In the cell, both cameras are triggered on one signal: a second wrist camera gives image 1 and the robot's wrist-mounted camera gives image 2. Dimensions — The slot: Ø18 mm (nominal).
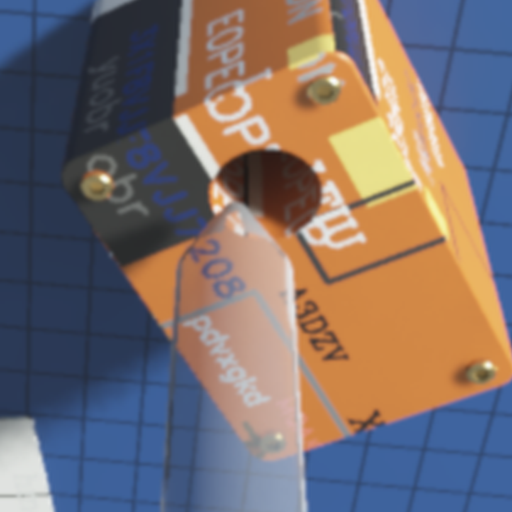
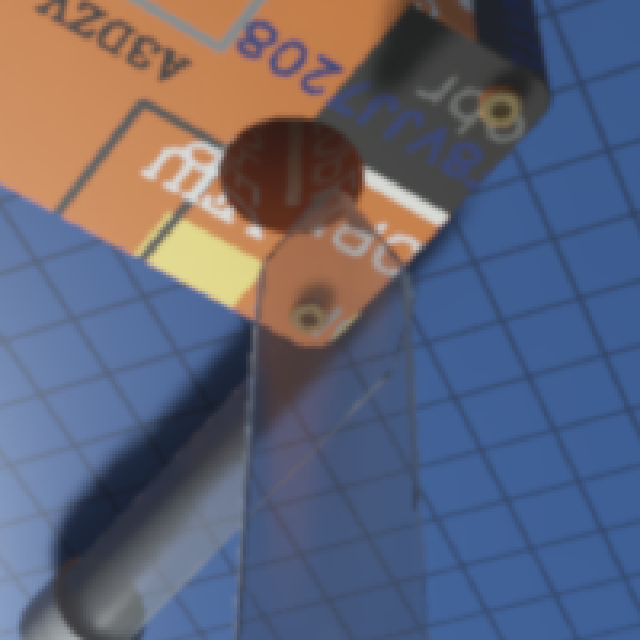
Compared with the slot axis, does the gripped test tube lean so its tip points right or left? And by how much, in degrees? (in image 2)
0.0 degrees
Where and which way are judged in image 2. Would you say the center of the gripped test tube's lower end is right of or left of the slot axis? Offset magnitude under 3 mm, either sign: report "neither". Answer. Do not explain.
right
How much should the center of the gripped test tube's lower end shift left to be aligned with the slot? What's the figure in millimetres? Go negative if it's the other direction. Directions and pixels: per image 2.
5.1
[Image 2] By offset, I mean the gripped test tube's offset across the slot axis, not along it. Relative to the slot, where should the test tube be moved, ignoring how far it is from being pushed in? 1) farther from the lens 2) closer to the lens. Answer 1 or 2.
1
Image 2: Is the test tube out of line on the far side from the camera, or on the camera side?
On the camera side, 1.3 mm.
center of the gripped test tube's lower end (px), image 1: [234, 213]
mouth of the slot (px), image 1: [266, 194]
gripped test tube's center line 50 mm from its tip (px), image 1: [233, 464]
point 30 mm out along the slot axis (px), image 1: [270, 323]
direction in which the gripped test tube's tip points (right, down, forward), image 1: [0.06, -0.52, 0.85]
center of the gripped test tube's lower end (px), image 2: [333, 203]
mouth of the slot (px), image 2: [291, 176]
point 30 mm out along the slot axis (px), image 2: [284, 344]
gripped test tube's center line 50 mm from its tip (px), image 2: [331, 532]
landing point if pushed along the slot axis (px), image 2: [333, 169]
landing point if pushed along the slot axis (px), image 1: [234, 187]
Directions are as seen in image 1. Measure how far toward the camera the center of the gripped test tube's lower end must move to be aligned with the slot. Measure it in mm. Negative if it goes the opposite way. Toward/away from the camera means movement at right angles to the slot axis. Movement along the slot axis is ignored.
-1.5
